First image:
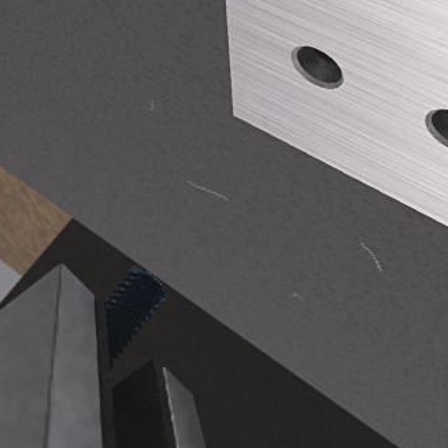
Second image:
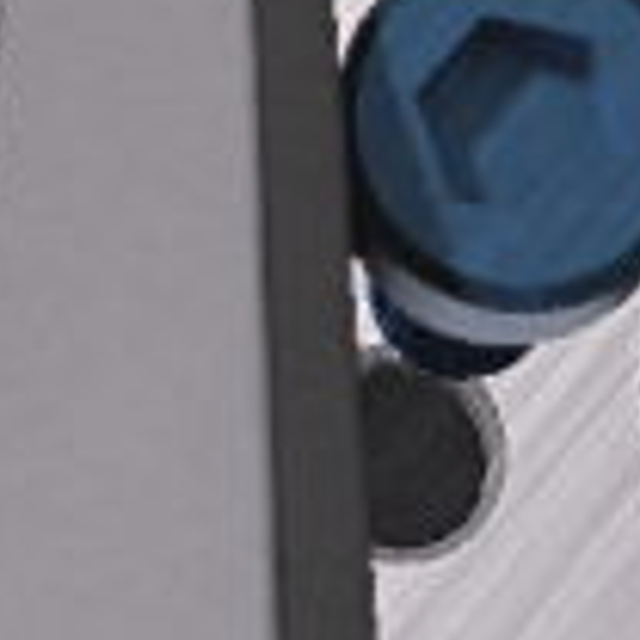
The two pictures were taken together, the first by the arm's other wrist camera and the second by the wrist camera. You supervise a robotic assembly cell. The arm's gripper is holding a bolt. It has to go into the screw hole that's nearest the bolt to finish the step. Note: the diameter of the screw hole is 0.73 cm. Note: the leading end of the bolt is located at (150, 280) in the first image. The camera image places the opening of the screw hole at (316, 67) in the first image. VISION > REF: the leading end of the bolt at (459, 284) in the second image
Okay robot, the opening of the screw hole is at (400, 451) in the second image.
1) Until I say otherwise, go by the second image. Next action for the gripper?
It's lined up and straight, so push it straight in.
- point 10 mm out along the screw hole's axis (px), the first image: (278, 115)
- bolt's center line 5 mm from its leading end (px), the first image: (126, 310)
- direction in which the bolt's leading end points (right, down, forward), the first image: [0.63, -0.71, 0.33]
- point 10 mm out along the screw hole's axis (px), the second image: (413, 418)
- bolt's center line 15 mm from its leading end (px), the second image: (491, 195)
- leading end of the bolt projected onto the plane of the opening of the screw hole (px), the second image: (398, 447)
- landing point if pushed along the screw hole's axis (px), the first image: (316, 68)
